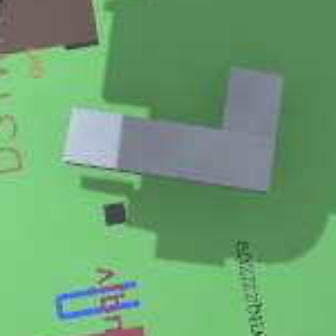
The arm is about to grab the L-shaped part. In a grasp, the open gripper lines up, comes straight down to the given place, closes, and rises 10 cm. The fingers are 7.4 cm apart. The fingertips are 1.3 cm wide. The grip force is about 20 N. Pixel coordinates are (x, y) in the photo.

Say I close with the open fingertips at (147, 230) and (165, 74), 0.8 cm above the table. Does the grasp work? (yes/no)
yes
